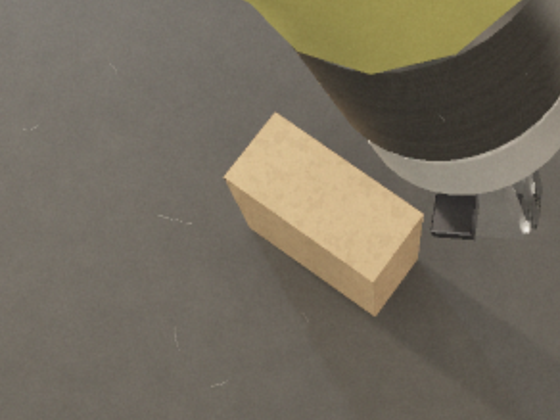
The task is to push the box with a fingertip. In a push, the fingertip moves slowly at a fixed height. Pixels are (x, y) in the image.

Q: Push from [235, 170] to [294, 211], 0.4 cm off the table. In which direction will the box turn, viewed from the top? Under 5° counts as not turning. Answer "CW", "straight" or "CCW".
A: straight

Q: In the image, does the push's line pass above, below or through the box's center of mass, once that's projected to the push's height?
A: Through it

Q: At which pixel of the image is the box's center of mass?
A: [328, 221]

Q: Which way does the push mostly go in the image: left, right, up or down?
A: right
